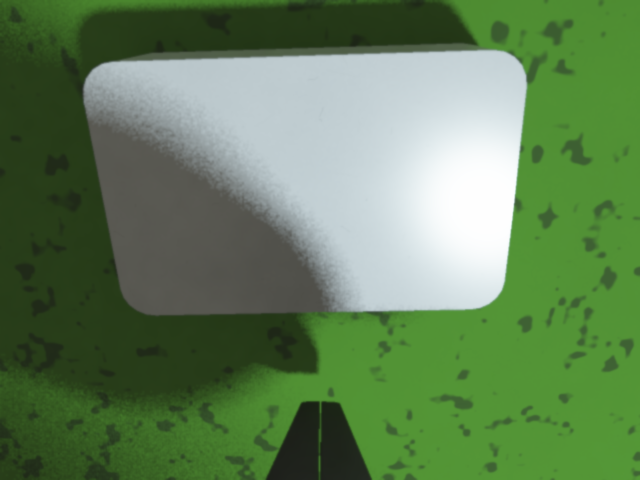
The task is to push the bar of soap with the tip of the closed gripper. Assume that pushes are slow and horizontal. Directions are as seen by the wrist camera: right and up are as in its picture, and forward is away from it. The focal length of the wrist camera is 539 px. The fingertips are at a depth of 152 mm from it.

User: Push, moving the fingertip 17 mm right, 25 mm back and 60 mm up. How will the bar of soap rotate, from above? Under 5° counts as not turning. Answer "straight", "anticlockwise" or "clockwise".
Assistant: anticlockwise

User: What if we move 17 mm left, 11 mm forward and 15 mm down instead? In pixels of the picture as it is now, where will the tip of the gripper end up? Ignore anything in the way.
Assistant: [264, 446]

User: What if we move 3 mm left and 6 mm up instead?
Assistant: [309, 389]

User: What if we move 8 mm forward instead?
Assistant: [320, 402]

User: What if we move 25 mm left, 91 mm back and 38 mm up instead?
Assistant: [96, 326]
